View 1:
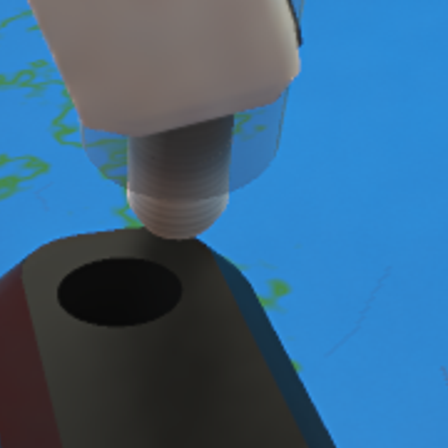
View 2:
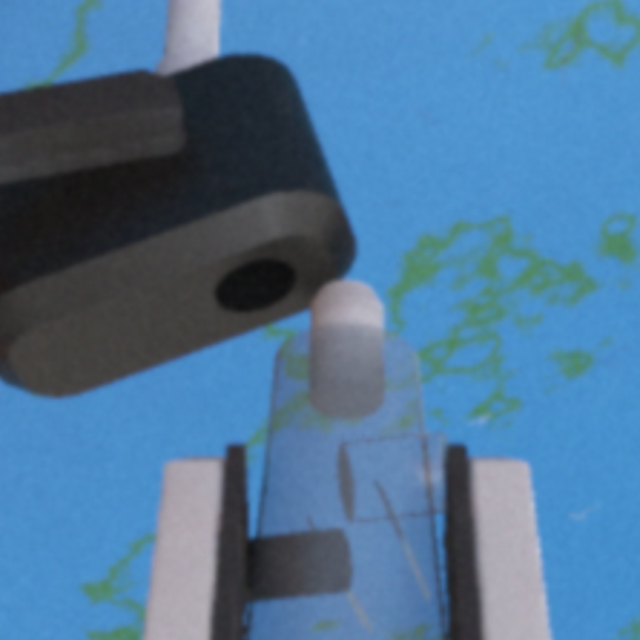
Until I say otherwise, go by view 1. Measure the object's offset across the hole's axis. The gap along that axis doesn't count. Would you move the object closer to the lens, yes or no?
Yes
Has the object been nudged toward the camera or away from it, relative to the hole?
Away from it
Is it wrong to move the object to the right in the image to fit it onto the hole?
Yes
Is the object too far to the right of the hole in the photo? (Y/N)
Y
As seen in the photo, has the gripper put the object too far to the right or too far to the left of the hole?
It has put it too far to the right.
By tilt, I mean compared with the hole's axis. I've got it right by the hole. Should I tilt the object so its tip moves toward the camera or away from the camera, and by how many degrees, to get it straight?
Tip toward the camera, 16°
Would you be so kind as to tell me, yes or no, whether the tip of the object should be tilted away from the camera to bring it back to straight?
No
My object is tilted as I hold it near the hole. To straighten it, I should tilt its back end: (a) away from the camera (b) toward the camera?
a
